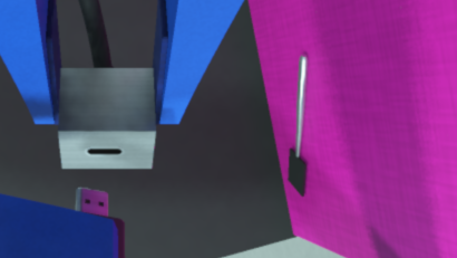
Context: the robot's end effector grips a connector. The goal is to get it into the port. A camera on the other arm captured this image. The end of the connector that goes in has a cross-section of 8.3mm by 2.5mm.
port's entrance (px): (104, 151)
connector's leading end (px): (92, 190)
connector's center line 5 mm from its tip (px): (91, 211)
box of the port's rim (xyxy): [87, 148, 121, 154]
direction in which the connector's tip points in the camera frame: [0.00, -0.93, 0.37]
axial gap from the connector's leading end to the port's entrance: 12 mm
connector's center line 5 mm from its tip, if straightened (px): (91, 209)
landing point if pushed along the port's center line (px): (92, 147)
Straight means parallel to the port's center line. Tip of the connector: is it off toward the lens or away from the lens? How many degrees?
Toward the lens, 8.9°
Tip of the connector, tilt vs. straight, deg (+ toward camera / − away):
8.9°
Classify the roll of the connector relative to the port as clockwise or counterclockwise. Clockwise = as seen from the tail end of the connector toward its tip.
clockwise
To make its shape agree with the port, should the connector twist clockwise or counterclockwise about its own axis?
counterclockwise
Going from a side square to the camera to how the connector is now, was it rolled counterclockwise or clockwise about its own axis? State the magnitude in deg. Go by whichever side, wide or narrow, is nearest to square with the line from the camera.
clockwise, 28.3°
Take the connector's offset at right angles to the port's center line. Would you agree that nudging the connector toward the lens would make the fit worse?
Yes
